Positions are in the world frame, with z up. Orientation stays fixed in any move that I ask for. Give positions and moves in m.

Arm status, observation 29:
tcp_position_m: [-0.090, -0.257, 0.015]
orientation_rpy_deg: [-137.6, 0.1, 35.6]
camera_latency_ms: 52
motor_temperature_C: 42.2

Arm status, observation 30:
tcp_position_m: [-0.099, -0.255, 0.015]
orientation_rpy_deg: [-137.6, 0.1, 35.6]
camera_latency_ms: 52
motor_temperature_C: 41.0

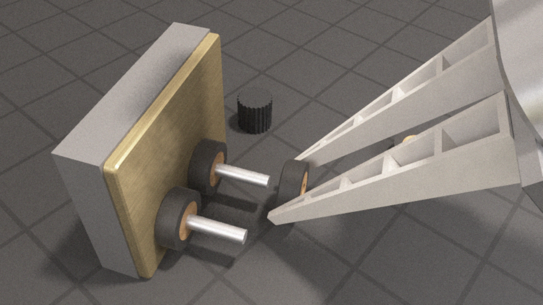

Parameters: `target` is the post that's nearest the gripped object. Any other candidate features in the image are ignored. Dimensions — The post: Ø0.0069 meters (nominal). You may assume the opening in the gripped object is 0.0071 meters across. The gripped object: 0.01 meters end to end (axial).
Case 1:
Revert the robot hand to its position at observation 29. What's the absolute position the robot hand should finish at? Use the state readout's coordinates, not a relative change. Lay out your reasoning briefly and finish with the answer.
Now at [-0.099, -0.255, 0.015]
Move by [0.009, -0.002, 0.000]
x: -0.099 + 0.009 = -0.090
y: -0.255 - 0.002 = -0.257
z: 0.015 + 0.000 = 0.015
=> [-0.090, -0.257, 0.015]
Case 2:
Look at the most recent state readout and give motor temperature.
41.0 C
